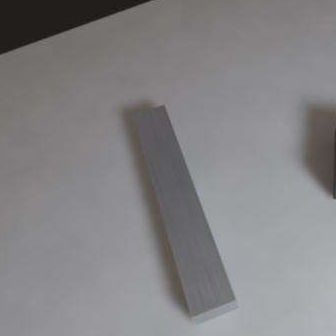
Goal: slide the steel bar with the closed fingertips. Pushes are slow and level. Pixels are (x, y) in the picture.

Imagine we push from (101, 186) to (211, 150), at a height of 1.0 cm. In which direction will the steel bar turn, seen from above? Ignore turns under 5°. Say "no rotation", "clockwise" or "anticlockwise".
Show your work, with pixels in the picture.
In the picture, it goes mostly right.
The center of mass is at (177, 197).
The push's line passes above the center of mass.
Pushing right, above the center of mass, turns it clockwise.
Answer: clockwise
